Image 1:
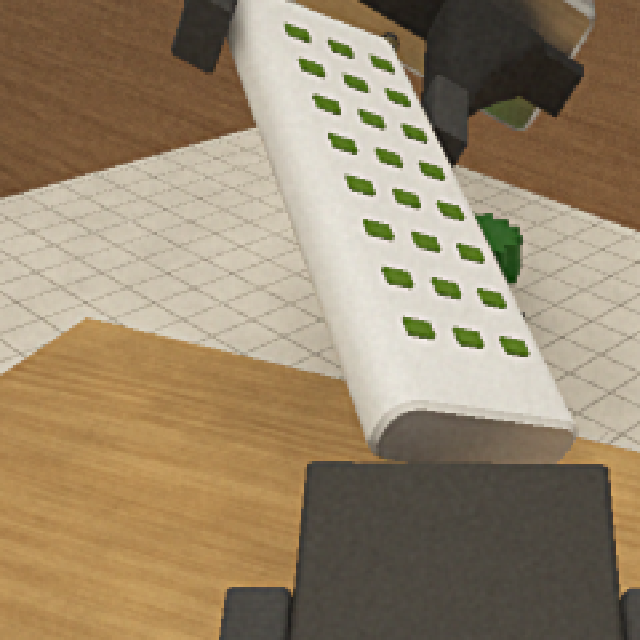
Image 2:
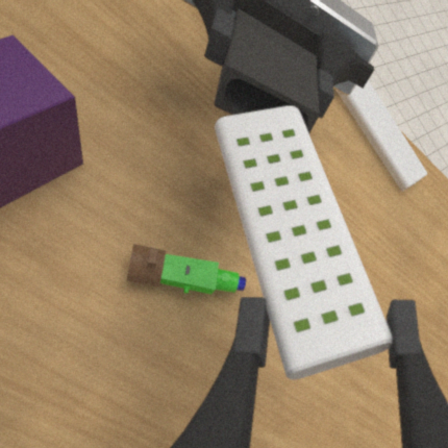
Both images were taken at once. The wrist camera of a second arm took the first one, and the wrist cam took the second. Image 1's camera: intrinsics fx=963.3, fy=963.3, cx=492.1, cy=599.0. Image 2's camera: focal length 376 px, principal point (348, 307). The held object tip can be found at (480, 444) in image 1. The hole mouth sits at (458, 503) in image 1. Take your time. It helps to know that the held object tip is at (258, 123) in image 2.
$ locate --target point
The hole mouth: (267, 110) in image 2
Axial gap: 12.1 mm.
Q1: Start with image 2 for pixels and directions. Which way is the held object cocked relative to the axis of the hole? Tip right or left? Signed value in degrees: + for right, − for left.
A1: -17.3
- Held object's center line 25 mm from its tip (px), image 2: (273, 164)
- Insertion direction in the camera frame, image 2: [-0.07, -0.84, 0.53]
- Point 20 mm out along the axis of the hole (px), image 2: (265, 136)

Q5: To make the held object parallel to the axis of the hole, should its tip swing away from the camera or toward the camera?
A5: Away

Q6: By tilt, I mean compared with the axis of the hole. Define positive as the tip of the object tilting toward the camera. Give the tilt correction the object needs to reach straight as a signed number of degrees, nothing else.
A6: -5.2
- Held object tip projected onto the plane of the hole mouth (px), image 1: (480, 505)
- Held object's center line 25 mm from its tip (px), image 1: (434, 335)
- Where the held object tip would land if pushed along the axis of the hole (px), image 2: (260, 107)

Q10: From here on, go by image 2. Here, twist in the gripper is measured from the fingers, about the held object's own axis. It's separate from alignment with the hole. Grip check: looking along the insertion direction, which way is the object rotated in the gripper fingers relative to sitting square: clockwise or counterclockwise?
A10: Clockwise

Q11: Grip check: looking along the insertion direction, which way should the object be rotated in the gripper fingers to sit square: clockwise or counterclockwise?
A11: Counterclockwise

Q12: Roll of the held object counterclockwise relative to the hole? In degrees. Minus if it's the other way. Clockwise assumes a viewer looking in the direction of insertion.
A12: 28.6

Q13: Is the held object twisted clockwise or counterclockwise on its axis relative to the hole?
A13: Counterclockwise
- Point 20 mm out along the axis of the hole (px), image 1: (458, 403)

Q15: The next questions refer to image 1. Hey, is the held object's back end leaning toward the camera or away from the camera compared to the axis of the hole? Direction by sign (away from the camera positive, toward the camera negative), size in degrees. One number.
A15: -0.2
